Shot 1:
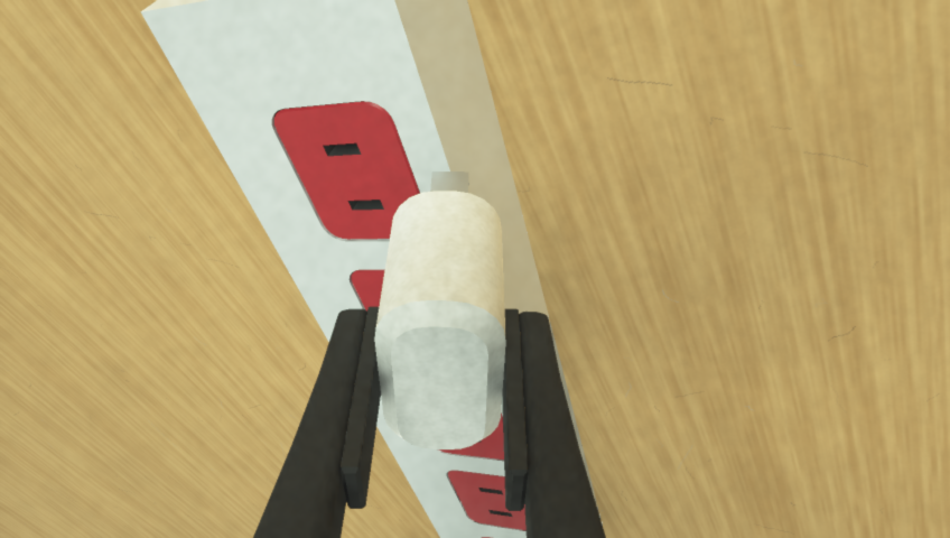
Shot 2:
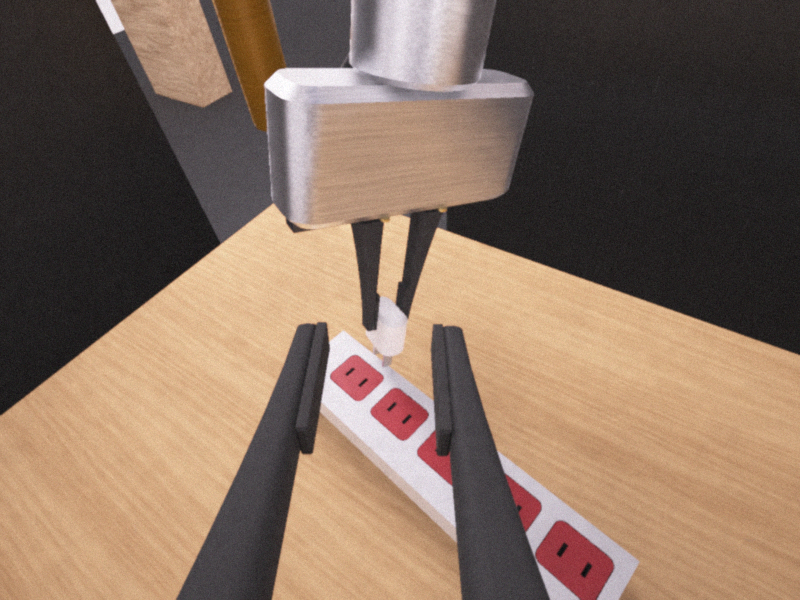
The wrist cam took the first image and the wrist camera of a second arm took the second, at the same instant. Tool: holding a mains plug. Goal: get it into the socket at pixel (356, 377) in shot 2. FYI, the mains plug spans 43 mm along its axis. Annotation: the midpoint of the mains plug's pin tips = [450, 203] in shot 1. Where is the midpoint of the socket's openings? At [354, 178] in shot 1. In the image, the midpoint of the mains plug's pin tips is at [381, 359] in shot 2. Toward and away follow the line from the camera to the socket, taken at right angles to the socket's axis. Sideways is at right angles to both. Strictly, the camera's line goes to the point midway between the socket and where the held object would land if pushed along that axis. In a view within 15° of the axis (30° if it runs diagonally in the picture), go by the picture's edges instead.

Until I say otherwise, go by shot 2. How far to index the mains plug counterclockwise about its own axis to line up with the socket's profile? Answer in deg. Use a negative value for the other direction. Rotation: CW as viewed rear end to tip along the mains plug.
15

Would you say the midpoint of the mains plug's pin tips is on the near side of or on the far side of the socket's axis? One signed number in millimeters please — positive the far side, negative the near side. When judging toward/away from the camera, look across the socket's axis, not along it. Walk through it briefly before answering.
Shot 2: tip at [381, 359], socket at [356, 377]
Shot 1: tip at [450, 203], socket at [354, 178]
Let g be the gap along the axis, d the offset away from shot 2's camera, and s the offset to the right in shot 2
s ≈ 19.0 mm
In shot 2 it looks 5.7 mm out along the axis: 0.55 g + 0.83 d - 0.05 s = 5.7
In shot 1 it looks -5.9 mm out along the axis: 0.71 g - 0.68 d - 0.19 s = -5.9
Solving: g = 2.7 mm, d = 6.2 mm
Final answer: 6.2

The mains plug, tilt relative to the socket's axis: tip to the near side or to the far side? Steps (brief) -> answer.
Tip at [381, 359]
30 mm back along its center line: [385, 325]
If it were straight, that would be at [375, 332]
The difference has a component of 5.4 px to the far side
At about 1.26 px/mm, that's 5.4 / 1.26 = 4.3 mm
Its rear end leans asin(4.3 / 30) = 8° that way, so its tip points to the near side
Final answer: near side

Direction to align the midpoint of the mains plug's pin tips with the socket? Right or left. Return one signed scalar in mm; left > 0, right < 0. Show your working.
Tip at [381, 359], socket at [356, 377]
Gap along the axis ≈ 2.7 mm
Pushed straight in, it lands at [382, 361]
Its miss has a component of 28.8 px right
Scale that way ≈ 1.52 px/mm
Offset = 28.8 / 1.52 = 18.9 mm
Final answer: 18.9

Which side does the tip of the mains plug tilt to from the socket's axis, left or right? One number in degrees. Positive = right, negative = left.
-14

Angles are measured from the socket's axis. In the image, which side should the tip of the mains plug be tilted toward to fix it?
Right
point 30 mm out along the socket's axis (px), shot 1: [279, 289]
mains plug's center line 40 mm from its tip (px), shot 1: [441, 376]
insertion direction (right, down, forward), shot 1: [0.28, -0.68, 0.68]
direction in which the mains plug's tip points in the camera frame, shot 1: [0.01, -0.66, 0.75]
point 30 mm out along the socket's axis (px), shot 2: [348, 350]
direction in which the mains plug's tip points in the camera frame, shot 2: [-0.11, 0.79, 0.60]
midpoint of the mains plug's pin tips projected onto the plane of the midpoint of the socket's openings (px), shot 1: [455, 194]

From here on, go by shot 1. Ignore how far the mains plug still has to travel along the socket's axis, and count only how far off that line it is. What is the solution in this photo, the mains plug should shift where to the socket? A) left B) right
A

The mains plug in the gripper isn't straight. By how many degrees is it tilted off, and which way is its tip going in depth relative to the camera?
11°, tip away from the camera

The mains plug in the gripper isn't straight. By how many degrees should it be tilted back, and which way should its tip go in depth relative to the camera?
11°, tip toward the camera
